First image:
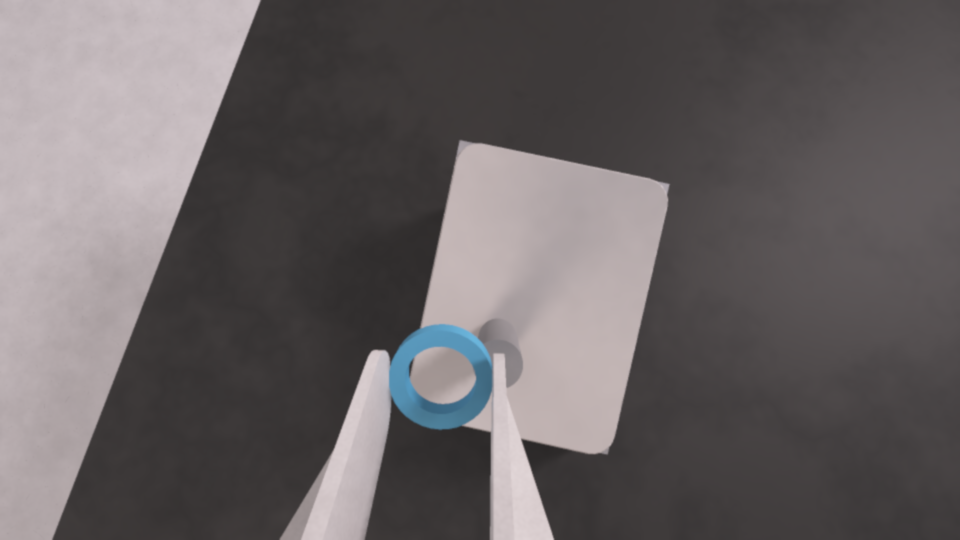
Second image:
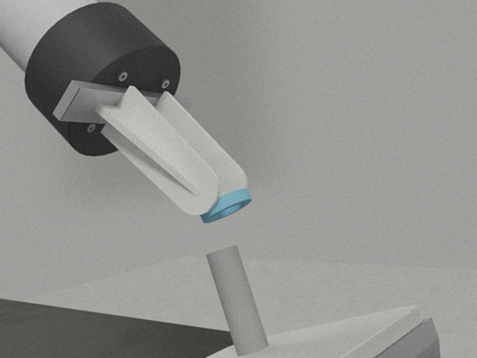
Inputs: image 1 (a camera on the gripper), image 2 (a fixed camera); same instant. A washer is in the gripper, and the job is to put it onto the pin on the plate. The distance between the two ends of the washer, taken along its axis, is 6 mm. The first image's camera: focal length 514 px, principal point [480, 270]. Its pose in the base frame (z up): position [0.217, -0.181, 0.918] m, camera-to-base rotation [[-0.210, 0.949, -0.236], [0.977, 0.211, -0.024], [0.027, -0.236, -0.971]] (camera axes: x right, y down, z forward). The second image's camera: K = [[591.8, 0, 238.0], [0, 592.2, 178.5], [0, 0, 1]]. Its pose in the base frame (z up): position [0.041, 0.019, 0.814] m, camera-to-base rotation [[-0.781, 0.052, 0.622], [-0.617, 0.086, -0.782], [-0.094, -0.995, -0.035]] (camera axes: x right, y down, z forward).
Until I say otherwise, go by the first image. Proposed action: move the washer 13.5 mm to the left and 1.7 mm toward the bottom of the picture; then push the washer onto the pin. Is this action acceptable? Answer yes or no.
No. That move goes the wrong way. Swing the washer's back end 8° toward the top of the picture, pivoting on its leading end. Move the washer 13.5 mm to the right and 1.7 mm toward the bottom of the picture. Then slide it straight on.

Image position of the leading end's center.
[442, 371]

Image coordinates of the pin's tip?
[497, 364]

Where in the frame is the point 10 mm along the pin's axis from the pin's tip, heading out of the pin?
[497, 373]

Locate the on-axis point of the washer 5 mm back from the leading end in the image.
[440, 379]

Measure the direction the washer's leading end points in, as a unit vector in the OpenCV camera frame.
[0.02, -0.18, 0.98]

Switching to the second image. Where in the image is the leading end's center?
[228, 211]

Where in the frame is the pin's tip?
[221, 250]

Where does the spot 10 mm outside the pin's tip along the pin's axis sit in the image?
[214, 227]

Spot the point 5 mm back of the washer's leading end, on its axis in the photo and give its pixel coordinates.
[223, 201]

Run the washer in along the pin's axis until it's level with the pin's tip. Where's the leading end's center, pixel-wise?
[238, 245]

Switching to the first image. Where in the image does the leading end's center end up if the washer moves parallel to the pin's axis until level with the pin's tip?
[448, 358]

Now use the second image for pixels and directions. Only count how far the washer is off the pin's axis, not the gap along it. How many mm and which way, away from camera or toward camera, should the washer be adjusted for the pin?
11.1 mm toward the camera.

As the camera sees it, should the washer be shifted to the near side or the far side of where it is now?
the near side

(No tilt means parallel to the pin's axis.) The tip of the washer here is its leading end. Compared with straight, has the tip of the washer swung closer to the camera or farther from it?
closer
